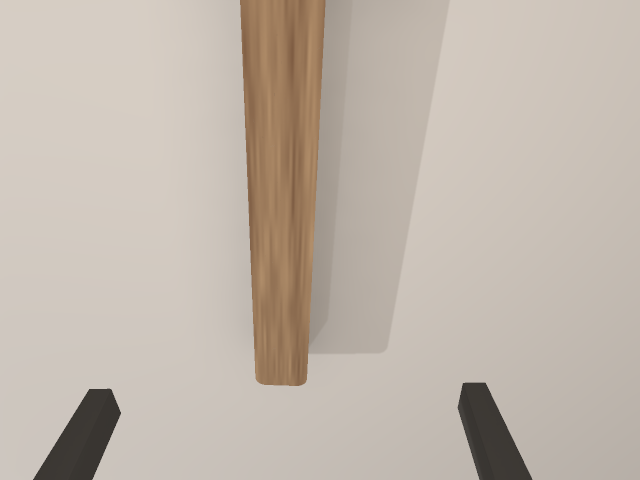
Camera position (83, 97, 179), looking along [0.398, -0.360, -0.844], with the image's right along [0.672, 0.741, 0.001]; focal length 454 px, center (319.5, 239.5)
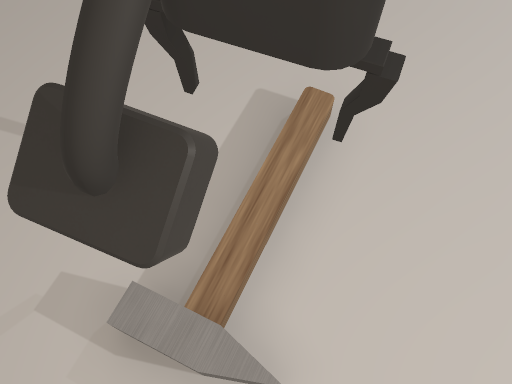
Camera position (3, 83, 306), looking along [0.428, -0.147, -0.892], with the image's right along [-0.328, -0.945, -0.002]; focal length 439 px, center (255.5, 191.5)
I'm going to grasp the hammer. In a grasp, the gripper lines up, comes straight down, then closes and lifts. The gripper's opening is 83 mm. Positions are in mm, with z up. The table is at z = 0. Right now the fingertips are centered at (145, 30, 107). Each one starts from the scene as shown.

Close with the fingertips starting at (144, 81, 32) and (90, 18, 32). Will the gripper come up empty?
Yes

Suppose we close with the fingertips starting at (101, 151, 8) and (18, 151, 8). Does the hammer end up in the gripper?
No.
